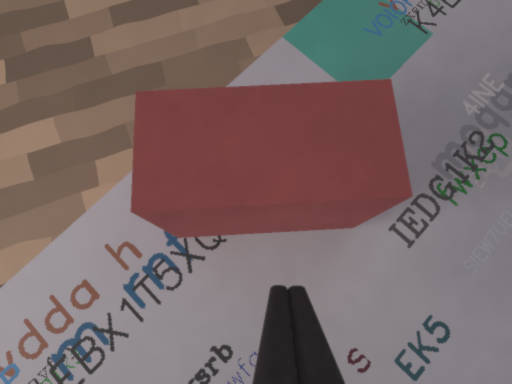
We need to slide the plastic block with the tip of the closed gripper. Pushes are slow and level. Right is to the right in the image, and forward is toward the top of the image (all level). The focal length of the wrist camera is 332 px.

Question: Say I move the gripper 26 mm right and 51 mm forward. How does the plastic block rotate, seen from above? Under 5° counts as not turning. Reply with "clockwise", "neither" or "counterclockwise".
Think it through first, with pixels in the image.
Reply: The push goes from (286, 302) to (356, 152).
In the image, it goes mostly up.
The center of mass is at (265, 172). Projected to the push's height, it's at (266, 163).
The push's line passes right of the center of mass.
Pushing up, right of the center of mass, turns it counterclockwise.
Answer: counterclockwise
